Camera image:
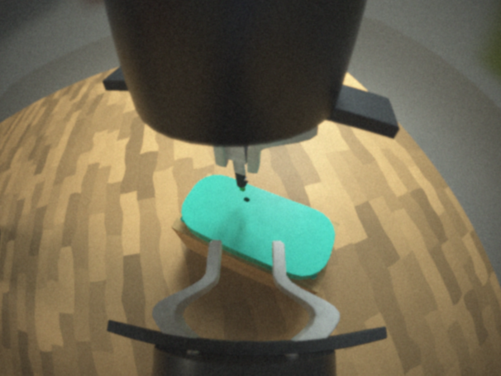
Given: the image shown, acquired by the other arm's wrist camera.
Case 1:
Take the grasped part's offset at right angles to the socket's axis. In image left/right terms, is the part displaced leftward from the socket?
Yes

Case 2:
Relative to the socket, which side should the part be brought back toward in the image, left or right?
Right

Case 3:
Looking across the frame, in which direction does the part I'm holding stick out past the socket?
To the left.

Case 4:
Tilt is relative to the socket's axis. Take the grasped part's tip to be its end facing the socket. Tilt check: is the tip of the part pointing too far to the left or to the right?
right

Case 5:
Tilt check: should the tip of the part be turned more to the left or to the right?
left

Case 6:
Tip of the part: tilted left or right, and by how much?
Right by 3°
